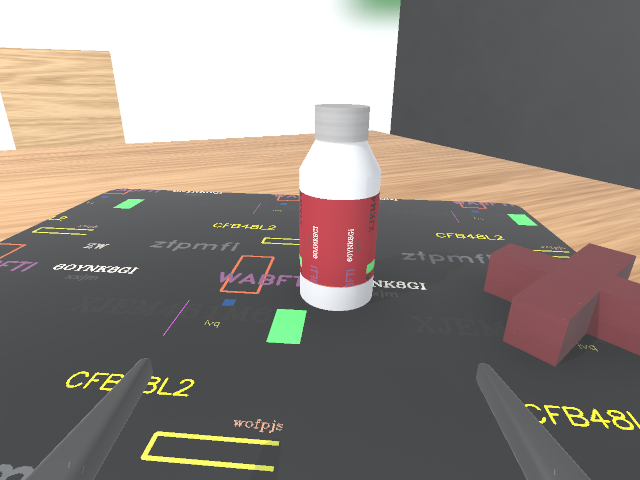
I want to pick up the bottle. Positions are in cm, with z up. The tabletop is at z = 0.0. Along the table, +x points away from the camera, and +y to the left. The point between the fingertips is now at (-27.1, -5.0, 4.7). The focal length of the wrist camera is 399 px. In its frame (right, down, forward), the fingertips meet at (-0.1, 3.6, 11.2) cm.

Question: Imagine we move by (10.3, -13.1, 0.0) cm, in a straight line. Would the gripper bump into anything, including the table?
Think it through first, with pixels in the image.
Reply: Path of the gripper's tip: (314, 368) to (570, 236)
Height above the table: 4.7 cm to 4.7 cm
Nothing is in the way.
Answer: No.

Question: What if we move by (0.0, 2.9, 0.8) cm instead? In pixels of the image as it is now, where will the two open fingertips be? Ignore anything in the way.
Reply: (41, 340) and (377, 345)

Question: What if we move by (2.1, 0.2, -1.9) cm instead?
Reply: (176, 368) and (440, 372)

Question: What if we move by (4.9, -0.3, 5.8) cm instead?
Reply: (192, 130) and (461, 135)

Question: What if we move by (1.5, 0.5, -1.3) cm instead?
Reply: (159, 365) and (438, 369)
